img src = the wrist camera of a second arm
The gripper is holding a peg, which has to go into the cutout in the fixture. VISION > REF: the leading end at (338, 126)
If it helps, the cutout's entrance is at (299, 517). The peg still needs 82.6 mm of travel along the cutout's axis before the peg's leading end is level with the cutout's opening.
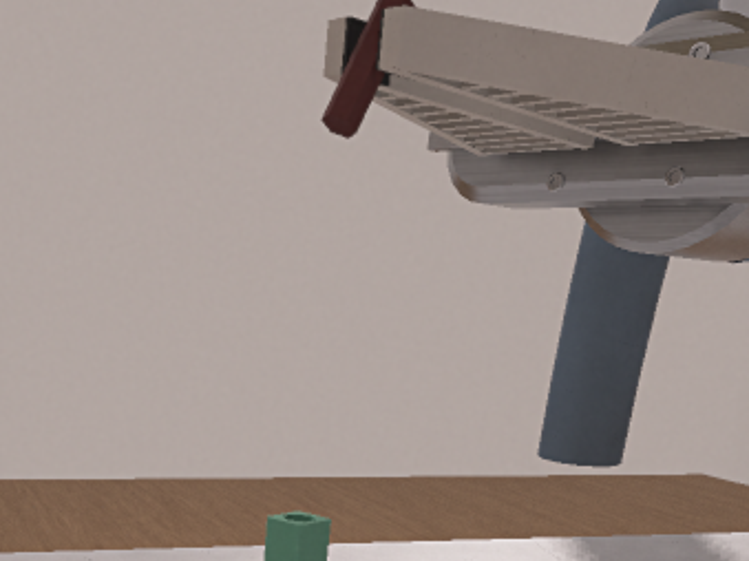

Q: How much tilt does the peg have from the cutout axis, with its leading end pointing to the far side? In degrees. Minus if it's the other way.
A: -19
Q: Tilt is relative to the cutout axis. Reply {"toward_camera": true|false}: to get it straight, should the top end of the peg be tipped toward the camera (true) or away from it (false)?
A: {"toward_camera": true}
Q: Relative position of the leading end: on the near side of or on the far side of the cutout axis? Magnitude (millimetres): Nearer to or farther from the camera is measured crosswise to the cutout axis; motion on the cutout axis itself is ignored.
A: Hard to tell from this view: probably between 9 mm to the near side and 2 mm to the far side. A closer look or another angle would help.
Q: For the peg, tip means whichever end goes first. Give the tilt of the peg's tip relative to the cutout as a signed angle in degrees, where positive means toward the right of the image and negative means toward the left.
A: -21°
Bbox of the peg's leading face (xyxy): [321, 114, 355, 138]
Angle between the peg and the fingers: 63°
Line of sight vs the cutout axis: 78°
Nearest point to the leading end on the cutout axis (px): (334, 130)
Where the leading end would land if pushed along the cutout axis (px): (302, 523)
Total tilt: 28°
